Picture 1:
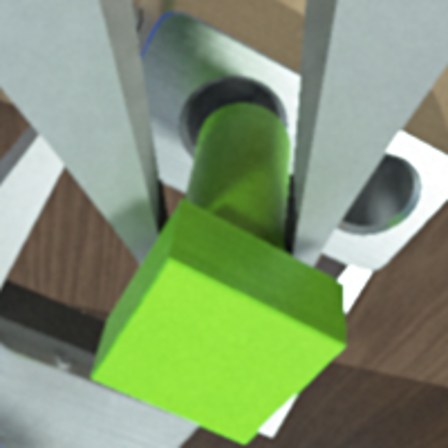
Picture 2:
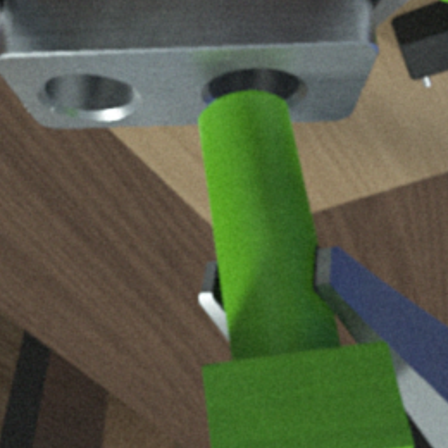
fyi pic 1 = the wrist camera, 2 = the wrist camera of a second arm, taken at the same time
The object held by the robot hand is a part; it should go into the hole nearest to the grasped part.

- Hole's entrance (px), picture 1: [233, 127]
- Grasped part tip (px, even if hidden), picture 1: [245, 143]
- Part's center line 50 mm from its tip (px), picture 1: [226, 265]
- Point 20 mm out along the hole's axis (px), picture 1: [235, 173]
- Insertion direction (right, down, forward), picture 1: [-0.02, -0.77, 0.64]
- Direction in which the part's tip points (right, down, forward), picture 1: [0.10, -0.74, 0.67]
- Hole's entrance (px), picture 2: [253, 94]
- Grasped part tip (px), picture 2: [241, 109]
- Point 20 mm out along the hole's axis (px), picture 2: [257, 164]
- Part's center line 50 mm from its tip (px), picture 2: [277, 303]
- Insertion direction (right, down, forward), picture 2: [0.01, -0.90, 0.43]
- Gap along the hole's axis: 4.5 mm
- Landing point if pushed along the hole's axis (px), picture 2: [241, 94]
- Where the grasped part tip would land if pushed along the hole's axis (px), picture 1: [244, 134]
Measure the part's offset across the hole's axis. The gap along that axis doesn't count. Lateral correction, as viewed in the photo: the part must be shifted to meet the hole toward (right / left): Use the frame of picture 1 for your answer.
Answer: Left
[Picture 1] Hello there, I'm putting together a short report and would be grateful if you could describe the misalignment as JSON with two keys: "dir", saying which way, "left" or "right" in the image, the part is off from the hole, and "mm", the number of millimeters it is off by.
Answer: {"dir": "right", "mm": 2.8}
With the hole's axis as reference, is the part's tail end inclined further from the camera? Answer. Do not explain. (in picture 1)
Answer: No
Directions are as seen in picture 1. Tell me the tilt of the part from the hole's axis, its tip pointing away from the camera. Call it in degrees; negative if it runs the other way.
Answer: +3.1
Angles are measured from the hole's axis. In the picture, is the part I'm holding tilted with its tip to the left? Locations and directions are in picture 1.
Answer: No
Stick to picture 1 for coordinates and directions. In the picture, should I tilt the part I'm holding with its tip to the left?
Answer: Yes
